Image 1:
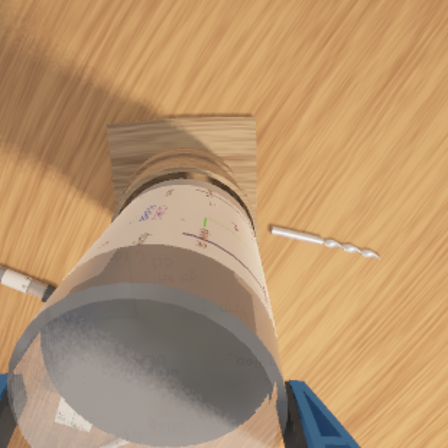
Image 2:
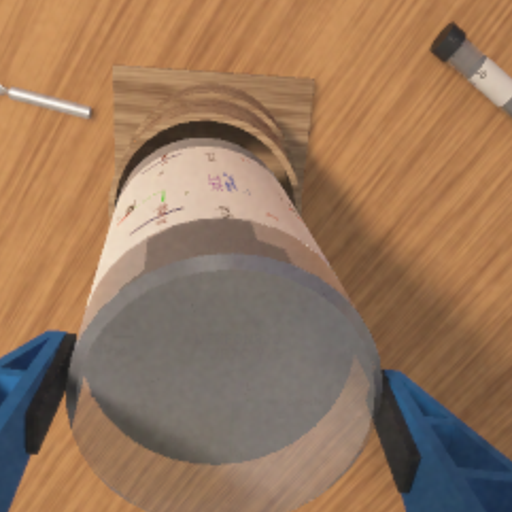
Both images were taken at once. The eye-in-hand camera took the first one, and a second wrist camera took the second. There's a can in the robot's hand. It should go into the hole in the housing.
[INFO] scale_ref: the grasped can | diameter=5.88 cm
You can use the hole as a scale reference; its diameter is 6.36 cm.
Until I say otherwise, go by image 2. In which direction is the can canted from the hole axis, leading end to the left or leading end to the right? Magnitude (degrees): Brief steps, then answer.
Leading end at (202, 228)
50 mm back along its center line: (210, 280)
If it were straight, that would be at (196, 279)
The difference has a component of 13.8 px to the right
At about 3.68 px/mm, that's 13.8 / 3.68 = 3.8 mm
Its tail end leans asin(3.8 / 50) = 4° that way, so its leading end points to the left
Answer: Left, 4 degrees
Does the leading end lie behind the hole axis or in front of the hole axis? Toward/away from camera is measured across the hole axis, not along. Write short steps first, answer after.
Image 2: leading end at (202, 228), hole at (205, 216)
Image 1: leading end at (185, 244), hole at (184, 239)
Let g be the gap along the axis, d the offset away from image 2's camera, and s the offset to the right in image 2
s ≈ -0.4 mm
In image 2 it looks 3.8 mm out along the axis: 0.26 g + 0.97 d = 3.8
In image 1 it looks 1.8 mm out along the axis: 0.29 g - 0.96 d - 0.03 s = 1.8
Solving: g = 10.1 mm, d = 1.2 mm
Answer: Behind
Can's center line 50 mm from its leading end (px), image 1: (174, 288)
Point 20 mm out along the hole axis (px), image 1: (184, 253)
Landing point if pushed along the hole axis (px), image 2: (203, 219)
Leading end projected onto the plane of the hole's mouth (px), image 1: (185, 237)
